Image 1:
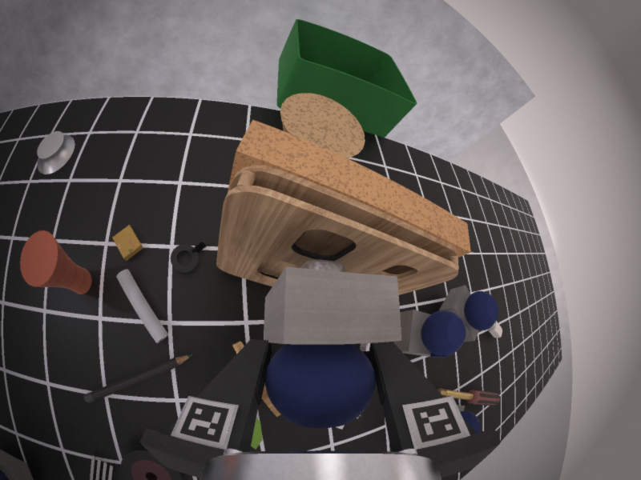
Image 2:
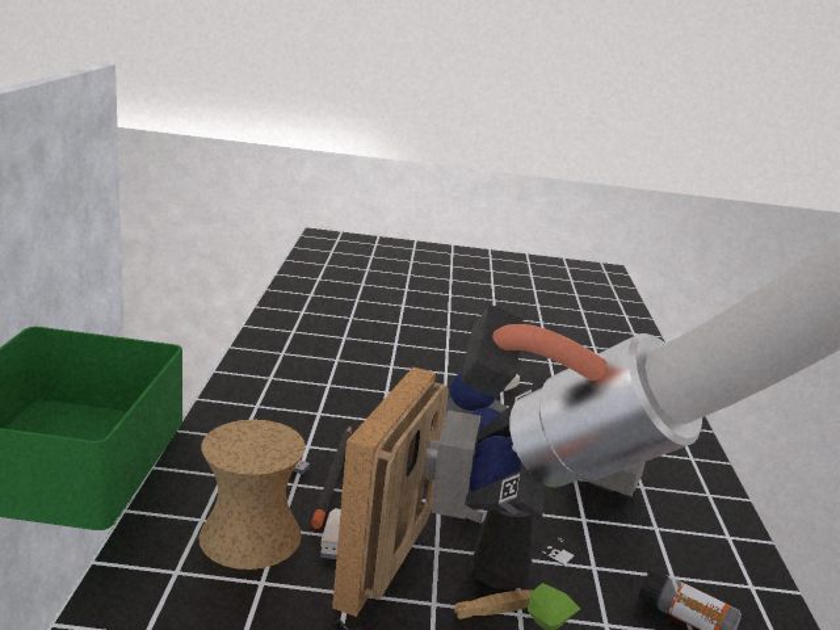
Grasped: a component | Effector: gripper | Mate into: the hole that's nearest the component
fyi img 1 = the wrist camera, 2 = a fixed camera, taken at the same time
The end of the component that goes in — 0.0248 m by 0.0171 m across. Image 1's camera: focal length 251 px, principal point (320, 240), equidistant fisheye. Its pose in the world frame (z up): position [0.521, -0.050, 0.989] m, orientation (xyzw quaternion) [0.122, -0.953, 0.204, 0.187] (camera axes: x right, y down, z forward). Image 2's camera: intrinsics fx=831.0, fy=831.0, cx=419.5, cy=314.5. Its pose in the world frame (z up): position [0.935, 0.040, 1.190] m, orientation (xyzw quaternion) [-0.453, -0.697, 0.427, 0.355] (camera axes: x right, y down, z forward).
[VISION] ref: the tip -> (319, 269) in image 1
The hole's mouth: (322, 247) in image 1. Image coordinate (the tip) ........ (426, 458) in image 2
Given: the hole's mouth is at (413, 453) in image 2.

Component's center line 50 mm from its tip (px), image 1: (319, 390)
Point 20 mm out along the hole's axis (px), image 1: (314, 292)
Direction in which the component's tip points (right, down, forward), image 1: [0.00, -0.92, 0.40]
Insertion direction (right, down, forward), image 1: [0.16, -0.89, 0.44]
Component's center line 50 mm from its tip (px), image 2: (502, 472)
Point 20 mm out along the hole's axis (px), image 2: (442, 461)
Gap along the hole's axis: 8.9 mm
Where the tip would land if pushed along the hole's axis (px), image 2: (413, 455)
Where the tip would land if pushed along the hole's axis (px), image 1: (322, 249)
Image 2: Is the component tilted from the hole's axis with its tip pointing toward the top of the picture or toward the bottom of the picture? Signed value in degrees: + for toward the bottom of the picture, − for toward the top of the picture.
6
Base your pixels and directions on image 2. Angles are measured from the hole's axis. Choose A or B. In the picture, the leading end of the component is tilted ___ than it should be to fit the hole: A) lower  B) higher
A
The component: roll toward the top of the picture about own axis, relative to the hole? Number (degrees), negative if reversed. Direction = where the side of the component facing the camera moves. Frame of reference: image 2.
-6
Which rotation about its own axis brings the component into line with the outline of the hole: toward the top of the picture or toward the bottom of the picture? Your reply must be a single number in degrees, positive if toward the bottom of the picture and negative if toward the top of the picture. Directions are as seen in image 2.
-6
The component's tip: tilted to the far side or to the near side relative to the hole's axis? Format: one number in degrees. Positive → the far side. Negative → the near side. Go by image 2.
-7
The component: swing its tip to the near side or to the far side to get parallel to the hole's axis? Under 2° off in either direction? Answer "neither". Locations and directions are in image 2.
Far side
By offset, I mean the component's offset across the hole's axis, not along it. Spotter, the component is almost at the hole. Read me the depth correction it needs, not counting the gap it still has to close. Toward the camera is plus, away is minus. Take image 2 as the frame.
+2.2 mm
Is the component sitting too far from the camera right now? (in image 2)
Yes
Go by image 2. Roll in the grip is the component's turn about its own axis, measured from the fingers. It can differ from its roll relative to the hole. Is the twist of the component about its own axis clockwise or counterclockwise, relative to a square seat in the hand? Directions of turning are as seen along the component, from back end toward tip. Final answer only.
Clockwise
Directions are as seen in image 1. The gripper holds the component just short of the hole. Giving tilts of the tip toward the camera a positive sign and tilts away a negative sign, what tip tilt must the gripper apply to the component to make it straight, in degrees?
-2°
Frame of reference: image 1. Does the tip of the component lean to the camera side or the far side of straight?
It leans to the camera side, by 2°.
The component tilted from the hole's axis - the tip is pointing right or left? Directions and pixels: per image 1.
Left
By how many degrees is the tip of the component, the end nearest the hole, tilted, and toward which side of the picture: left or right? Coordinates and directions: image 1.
9° to the left
